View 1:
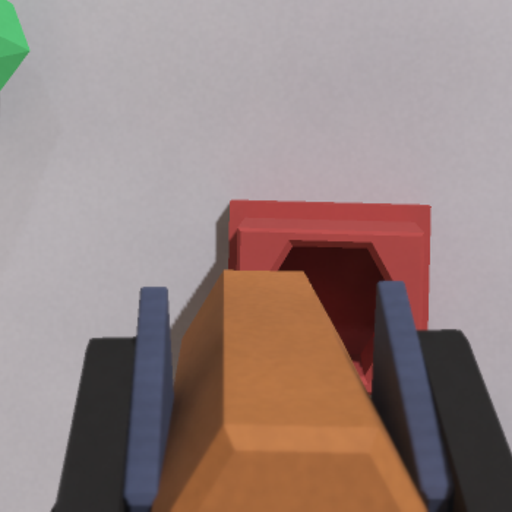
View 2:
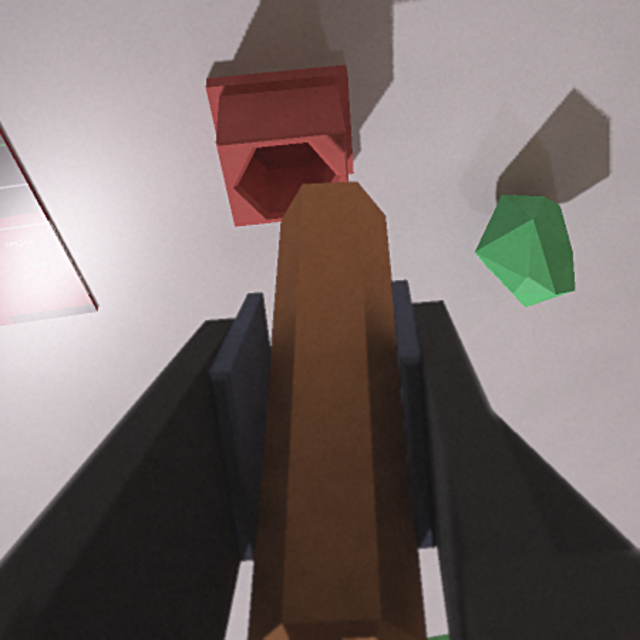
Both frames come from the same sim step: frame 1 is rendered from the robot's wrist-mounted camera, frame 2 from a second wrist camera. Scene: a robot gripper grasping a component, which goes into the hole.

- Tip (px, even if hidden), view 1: x=261, y=337
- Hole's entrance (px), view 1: x=328, y=312
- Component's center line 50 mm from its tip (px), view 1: x=287, y=495
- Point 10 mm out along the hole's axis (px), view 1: x=329, y=327
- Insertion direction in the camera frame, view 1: [0.09, -0.03, 1.00]
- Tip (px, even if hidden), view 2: x=333, y=214
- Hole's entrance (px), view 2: x=287, y=182
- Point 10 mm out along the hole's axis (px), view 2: x=289, y=220
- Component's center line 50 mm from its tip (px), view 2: x=335, y=534
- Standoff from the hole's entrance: 10.8 mm
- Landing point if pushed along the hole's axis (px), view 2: x=327, y=172
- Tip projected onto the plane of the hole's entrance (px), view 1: x=266, y=320
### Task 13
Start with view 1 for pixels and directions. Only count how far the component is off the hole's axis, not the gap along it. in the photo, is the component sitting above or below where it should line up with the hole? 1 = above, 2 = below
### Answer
2
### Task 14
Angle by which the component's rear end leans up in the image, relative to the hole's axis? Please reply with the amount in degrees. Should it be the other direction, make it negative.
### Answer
-0.8
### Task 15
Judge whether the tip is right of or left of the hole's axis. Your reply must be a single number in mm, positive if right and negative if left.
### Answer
-7.0
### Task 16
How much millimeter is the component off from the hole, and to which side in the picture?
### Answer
7.0 mm to the left
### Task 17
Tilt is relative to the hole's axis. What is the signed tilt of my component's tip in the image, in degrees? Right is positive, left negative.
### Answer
-4.7°
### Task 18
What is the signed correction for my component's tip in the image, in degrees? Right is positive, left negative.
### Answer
4.7°
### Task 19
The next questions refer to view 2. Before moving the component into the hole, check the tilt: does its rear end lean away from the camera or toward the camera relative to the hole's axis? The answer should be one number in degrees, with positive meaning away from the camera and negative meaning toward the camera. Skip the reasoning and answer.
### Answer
-0.7
